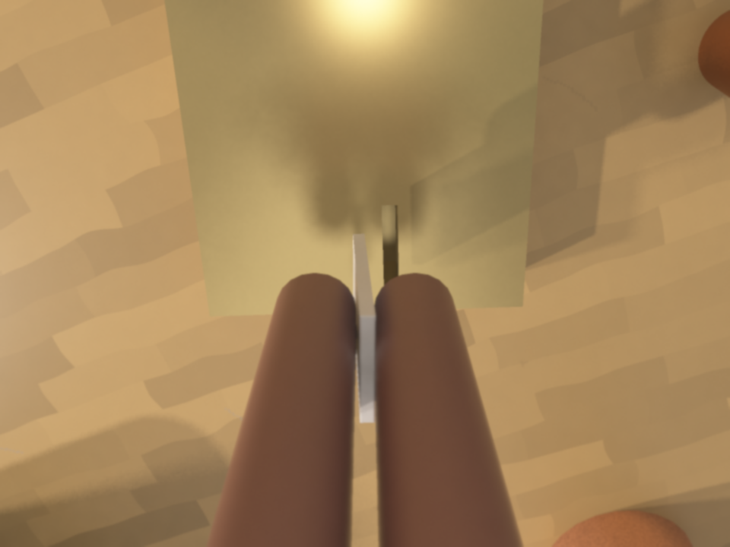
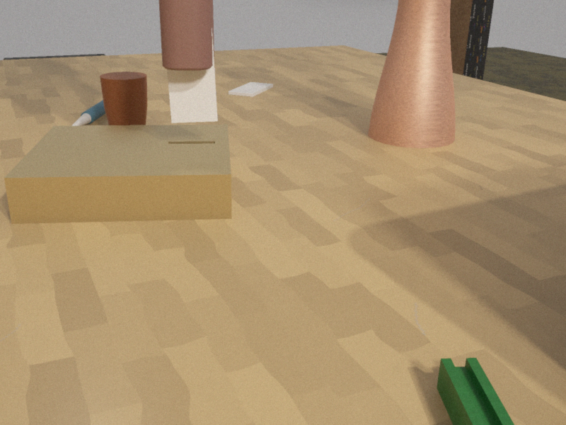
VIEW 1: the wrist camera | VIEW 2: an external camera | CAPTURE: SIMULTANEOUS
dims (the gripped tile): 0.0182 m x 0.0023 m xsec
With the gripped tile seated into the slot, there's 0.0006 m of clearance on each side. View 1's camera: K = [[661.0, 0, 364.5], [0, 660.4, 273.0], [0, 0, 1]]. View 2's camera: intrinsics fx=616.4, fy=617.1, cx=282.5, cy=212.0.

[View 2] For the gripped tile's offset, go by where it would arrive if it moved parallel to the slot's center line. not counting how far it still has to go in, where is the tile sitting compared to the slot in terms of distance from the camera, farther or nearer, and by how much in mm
nearer, 7 mm

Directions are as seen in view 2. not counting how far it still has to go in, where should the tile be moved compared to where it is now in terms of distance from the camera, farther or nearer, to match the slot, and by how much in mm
farther, 7 mm

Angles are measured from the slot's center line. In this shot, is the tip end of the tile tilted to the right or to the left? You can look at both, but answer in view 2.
It's tilted to the right.

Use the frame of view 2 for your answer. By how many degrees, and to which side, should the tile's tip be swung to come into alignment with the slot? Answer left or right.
2 degrees, left

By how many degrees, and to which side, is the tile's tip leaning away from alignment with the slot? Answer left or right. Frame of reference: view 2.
2 degrees, right

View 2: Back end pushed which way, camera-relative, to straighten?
Toward the camera.

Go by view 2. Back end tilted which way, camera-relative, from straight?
Away from the camera.

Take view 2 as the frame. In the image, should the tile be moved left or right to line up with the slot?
Left

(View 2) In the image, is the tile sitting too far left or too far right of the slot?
Right

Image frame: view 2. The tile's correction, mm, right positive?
-2 mm
